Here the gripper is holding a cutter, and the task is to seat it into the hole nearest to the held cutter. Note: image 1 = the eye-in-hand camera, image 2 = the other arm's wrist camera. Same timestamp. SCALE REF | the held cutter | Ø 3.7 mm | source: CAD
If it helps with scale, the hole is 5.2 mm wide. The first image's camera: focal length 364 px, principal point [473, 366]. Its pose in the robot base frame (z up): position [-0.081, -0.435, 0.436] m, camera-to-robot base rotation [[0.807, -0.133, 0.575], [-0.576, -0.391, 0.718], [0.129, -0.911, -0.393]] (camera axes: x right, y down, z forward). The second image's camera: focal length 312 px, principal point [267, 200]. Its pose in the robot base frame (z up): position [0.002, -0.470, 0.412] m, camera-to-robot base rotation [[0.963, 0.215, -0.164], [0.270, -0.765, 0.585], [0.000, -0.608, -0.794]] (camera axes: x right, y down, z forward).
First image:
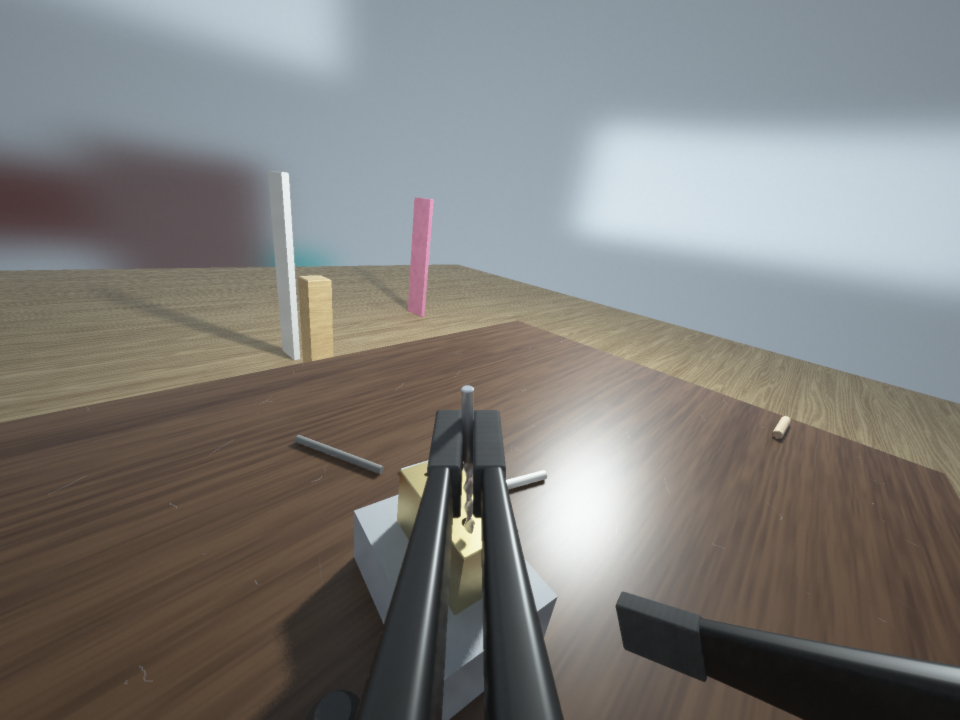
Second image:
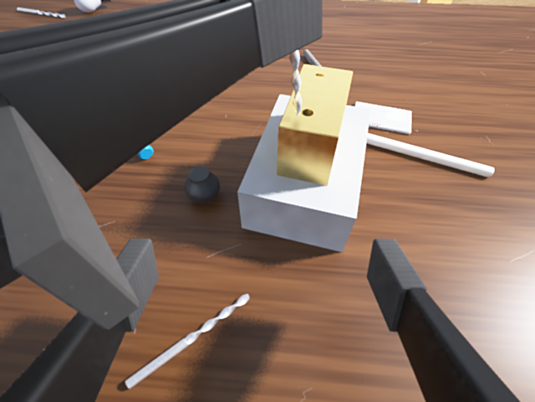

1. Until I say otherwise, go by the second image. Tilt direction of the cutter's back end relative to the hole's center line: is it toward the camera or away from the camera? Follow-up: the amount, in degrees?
Away, 3°

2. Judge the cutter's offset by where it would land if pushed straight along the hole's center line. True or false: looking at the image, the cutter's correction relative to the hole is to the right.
True

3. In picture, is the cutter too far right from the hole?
No

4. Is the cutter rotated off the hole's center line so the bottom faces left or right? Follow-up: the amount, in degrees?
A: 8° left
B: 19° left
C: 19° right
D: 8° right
D

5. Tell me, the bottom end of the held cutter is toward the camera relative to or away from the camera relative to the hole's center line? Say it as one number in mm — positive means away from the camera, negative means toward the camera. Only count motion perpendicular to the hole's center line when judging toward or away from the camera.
-4.3

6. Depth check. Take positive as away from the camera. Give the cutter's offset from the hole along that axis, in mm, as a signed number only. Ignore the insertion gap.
-4.3

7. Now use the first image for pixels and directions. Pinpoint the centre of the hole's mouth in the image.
[468, 522]

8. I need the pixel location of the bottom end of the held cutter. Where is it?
[468, 530]

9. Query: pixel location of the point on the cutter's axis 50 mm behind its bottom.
[467, 413]

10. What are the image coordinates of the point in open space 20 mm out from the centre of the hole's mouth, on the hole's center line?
[475, 480]

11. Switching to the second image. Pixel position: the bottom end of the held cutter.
[297, 113]

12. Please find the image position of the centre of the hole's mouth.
[307, 112]

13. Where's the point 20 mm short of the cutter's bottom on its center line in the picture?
[294, 65]

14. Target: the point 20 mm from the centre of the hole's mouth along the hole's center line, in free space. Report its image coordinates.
[313, 68]

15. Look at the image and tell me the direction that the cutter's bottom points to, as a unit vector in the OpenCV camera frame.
[0.13, 0.65, 0.75]

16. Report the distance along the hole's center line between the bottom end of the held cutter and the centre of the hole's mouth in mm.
2.5 mm

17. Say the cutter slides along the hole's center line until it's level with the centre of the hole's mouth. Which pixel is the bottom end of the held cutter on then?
[297, 118]

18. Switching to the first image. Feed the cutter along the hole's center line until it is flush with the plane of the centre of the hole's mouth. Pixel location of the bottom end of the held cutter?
[467, 535]

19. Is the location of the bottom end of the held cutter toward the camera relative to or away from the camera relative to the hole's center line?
Toward

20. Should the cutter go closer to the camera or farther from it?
Farther
